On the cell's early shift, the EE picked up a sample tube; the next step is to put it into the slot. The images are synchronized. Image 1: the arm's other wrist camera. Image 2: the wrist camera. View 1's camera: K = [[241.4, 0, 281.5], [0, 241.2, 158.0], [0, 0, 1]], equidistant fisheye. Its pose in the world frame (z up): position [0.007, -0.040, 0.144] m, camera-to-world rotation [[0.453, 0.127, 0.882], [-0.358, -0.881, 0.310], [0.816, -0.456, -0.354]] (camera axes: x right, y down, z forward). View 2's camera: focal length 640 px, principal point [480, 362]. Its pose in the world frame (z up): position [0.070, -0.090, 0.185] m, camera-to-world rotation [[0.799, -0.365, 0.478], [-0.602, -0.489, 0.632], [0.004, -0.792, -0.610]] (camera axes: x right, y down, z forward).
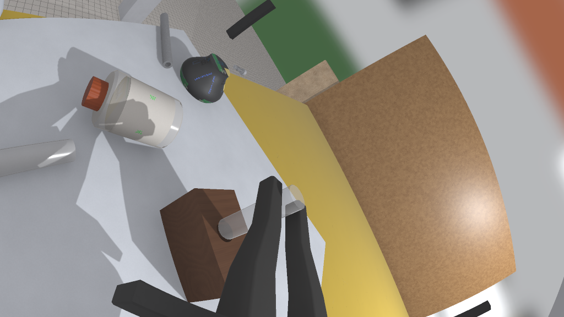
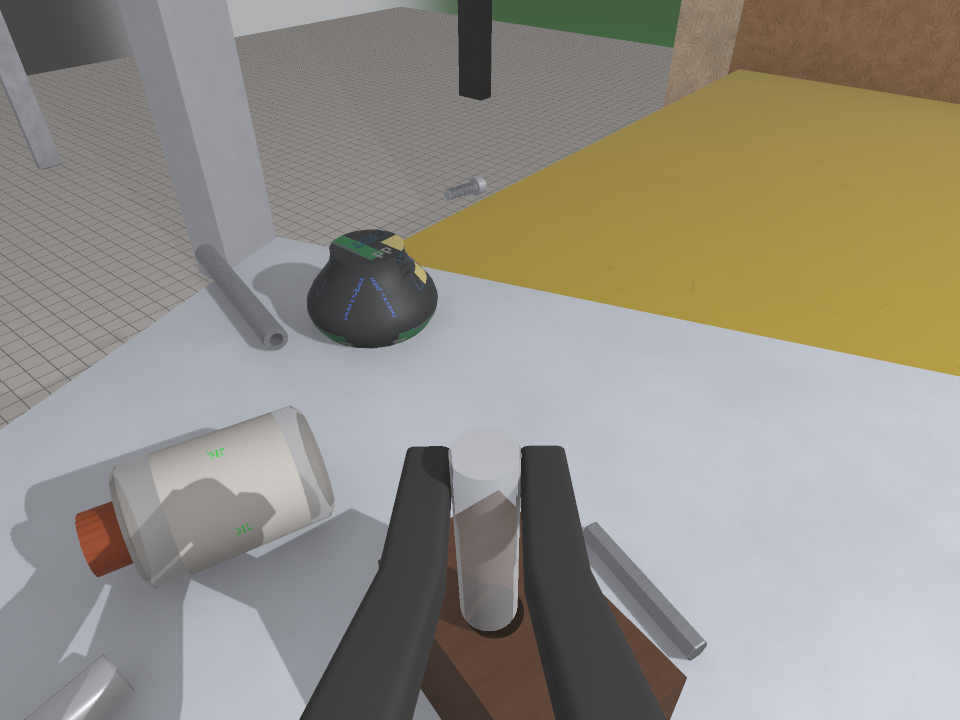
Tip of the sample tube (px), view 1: [225, 229]
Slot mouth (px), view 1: [225, 231]
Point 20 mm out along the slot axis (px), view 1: [248, 221]
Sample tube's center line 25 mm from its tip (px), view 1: [255, 216]
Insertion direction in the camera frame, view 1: [-0.82, 0.46, 0.35]
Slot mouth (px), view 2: [494, 610]
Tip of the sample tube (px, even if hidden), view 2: [488, 606]
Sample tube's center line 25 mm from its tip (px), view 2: [487, 544]
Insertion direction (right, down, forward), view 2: [0.00, 0.79, 0.61]
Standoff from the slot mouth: 1.9 mm
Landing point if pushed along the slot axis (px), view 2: [488, 610]
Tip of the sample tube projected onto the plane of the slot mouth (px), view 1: [223, 230]
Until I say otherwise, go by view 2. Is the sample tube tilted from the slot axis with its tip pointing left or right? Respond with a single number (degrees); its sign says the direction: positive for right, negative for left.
+1.5
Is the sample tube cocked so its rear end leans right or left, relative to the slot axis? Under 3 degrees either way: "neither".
neither
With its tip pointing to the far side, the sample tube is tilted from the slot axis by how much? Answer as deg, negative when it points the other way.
+1.4
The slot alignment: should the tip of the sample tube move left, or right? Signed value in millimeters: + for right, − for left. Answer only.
+1.4
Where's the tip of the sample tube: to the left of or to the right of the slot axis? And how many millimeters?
1.4 mm left
